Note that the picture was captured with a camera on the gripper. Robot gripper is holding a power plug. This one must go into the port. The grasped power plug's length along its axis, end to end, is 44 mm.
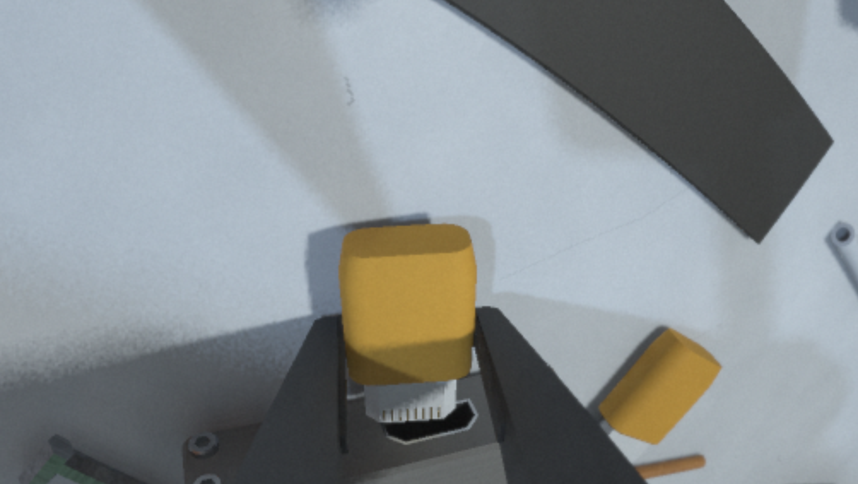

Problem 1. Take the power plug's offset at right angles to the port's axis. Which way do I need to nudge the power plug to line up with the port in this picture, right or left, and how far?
Right, 5 mm
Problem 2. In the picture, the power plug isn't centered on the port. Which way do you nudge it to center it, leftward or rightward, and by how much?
Rightward, 5 mm
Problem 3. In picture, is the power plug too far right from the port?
No
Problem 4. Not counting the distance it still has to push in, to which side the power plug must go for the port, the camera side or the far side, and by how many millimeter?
To the camera side, 2 mm.
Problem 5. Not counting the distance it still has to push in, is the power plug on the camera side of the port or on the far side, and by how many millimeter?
On the far side, 2 mm.
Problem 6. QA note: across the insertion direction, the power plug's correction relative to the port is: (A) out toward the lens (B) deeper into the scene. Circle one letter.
A
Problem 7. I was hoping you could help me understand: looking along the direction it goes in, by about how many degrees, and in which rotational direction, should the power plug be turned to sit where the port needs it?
12° counterclockwise
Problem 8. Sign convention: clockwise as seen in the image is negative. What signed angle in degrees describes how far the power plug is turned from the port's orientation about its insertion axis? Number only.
-12
